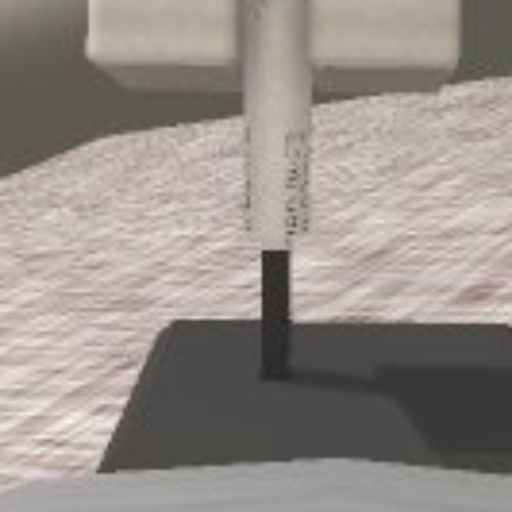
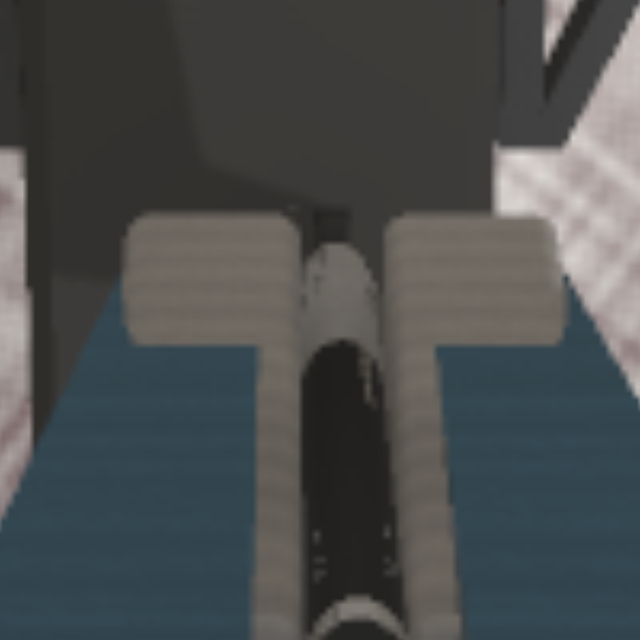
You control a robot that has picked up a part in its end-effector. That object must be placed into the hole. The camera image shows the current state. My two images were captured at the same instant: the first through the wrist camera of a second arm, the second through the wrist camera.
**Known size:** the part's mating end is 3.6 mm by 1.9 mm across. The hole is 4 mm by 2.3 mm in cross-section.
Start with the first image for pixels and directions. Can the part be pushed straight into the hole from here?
Yes. It's lined up and straight, so push it straight in.
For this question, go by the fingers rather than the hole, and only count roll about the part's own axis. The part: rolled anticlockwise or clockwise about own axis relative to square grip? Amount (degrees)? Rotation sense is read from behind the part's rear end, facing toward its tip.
Hard to tell from this view: probably between 19° clockwise and 11° anticlockwise. A closer look or another angle would help.
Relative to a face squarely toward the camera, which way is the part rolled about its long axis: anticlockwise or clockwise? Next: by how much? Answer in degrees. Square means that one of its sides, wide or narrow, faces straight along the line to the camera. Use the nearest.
Unclear from this view: somewhere between 32° clockwise and 6° anticlockwise. I'd look again from closer, or from another side.
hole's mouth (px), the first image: (276, 374)
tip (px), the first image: (275, 371)
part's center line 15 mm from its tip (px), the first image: (277, 174)
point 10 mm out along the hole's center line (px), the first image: (277, 243)
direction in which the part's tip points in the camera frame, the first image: [-0.01, 0.98, 0.22]
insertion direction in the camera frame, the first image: [0.00, 0.98, 0.22]
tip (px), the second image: (332, 238)
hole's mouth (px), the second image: (331, 235)
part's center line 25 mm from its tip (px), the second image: (340, 376)
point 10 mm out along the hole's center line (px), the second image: (334, 286)
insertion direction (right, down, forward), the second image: [0.00, -0.29, 0.96]
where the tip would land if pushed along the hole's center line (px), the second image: (332, 237)
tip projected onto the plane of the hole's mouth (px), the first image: (275, 373)
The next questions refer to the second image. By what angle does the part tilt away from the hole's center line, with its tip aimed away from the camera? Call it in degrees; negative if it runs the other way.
0
